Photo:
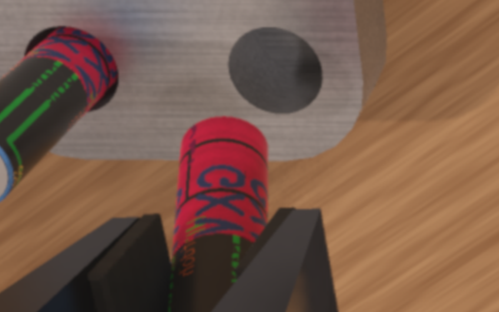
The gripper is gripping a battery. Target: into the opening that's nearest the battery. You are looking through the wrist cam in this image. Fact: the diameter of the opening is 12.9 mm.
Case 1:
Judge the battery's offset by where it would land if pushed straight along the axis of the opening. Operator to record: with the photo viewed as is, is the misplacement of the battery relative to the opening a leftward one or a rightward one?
Leftward
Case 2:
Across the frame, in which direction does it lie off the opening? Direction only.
left
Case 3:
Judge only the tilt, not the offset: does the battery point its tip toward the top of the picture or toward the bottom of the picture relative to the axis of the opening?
Up
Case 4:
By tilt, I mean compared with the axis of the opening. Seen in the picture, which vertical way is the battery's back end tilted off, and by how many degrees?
Down, 13°
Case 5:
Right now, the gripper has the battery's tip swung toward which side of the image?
Left
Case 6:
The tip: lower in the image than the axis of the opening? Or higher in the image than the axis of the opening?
Lower
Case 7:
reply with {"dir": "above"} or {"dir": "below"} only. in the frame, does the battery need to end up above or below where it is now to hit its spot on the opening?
{"dir": "above"}
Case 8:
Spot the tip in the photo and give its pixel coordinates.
(224, 147)
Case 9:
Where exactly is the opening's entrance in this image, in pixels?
(275, 71)
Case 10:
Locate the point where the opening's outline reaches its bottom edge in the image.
(281, 113)
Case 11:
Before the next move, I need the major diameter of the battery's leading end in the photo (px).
84 px
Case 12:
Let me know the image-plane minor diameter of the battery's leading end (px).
62 px
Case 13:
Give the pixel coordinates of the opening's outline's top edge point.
(269, 26)
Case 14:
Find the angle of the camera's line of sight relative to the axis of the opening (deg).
29°
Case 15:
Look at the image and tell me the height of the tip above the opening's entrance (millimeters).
18.6 mm
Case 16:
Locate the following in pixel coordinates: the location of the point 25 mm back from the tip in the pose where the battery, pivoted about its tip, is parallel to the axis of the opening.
(153, 249)
